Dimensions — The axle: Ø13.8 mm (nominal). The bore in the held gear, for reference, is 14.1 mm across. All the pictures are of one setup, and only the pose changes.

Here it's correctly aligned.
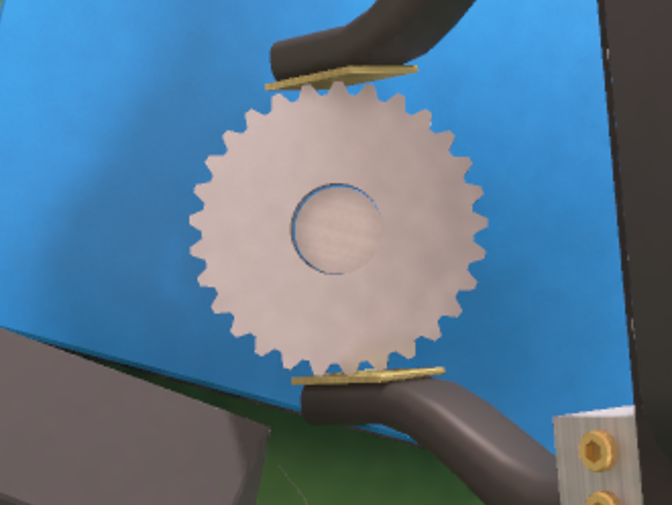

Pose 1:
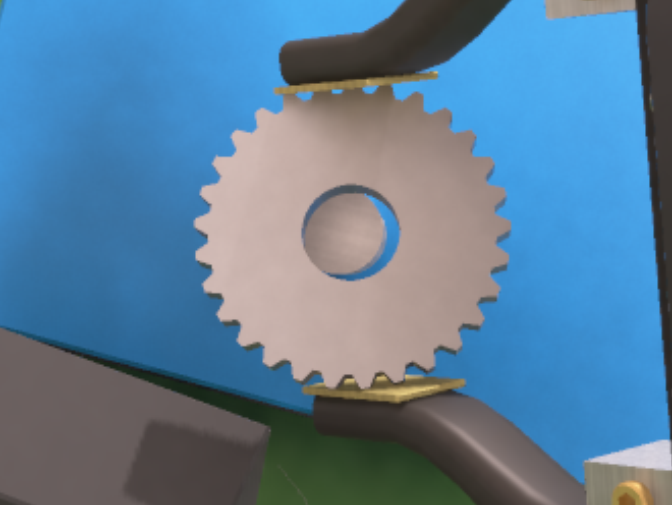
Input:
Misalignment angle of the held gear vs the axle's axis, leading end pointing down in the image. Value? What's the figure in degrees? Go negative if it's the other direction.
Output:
8

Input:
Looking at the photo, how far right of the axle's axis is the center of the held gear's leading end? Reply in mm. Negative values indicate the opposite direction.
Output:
3

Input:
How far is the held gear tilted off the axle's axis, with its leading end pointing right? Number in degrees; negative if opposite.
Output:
0

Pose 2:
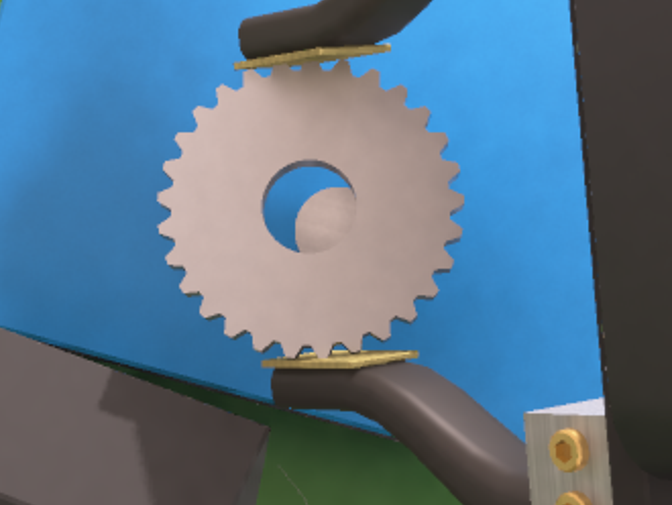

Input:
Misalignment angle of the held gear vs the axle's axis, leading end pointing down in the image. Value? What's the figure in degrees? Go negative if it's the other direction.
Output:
5

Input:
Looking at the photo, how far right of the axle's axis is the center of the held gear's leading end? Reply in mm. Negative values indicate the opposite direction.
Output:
-4

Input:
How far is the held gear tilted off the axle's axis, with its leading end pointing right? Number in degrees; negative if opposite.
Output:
-1

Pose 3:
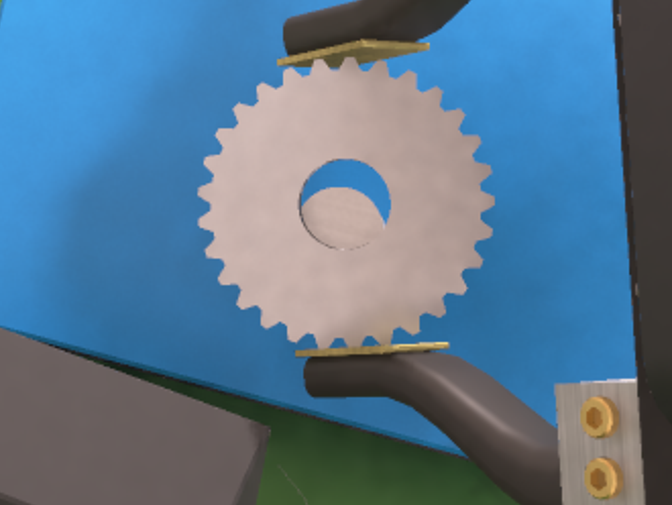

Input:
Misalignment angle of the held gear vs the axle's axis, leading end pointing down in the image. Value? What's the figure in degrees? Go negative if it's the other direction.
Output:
-2

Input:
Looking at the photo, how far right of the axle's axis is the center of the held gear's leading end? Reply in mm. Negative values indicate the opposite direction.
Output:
1

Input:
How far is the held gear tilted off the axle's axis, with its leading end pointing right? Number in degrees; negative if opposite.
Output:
0

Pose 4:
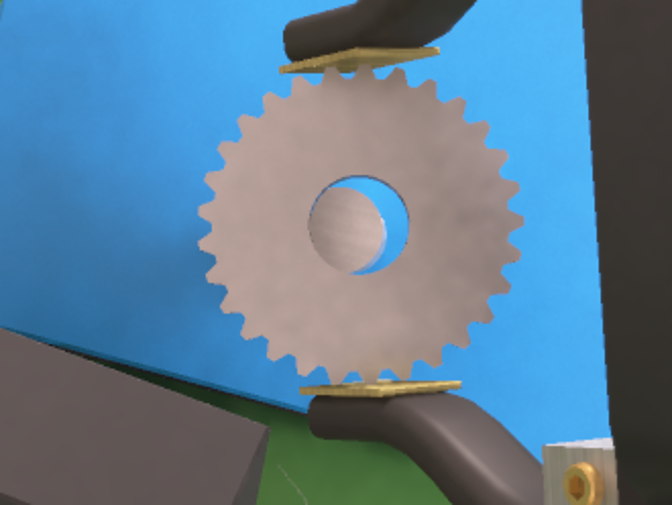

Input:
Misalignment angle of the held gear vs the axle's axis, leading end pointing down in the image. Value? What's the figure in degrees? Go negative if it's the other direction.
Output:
1

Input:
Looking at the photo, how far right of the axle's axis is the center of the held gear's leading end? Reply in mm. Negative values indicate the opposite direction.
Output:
4

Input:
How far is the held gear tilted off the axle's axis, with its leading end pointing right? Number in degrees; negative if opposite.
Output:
-2

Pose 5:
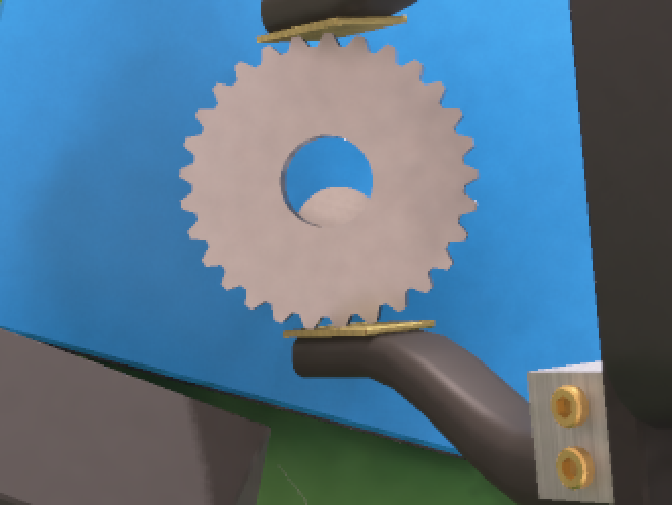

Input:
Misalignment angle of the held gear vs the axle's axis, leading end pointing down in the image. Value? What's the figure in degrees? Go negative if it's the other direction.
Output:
-2

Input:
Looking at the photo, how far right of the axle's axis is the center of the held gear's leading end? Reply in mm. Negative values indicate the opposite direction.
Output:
-1

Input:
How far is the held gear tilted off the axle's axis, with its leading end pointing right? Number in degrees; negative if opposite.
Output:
3

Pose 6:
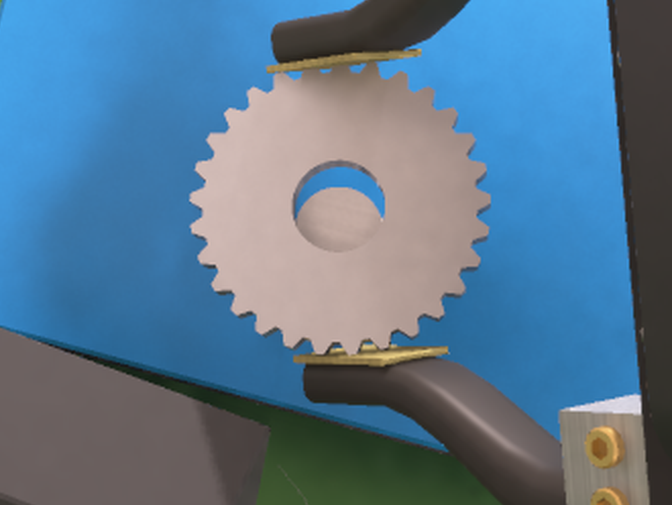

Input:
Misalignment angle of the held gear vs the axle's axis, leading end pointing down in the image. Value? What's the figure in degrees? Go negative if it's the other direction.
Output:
6

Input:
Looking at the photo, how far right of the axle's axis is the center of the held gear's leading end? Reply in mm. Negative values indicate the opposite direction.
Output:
0

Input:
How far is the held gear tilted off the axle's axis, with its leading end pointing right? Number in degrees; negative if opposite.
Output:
1

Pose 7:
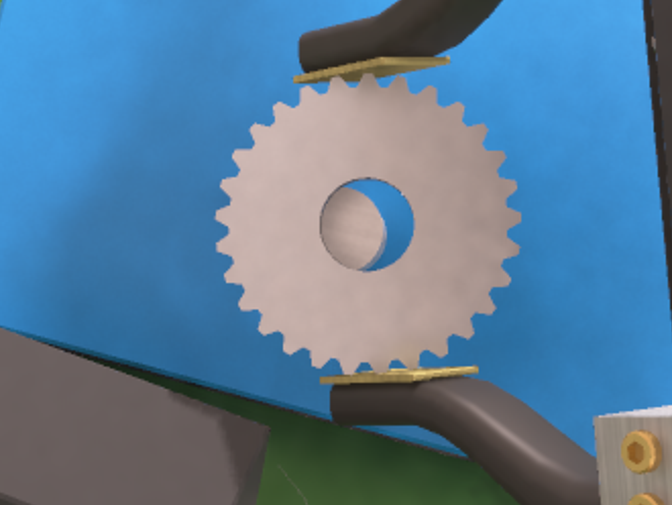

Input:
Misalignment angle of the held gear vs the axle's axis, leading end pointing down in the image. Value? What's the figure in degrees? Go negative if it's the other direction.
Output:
0

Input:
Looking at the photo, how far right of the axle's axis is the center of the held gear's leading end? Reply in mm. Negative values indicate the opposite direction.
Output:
5

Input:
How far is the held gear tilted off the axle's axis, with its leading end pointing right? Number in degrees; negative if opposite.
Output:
0
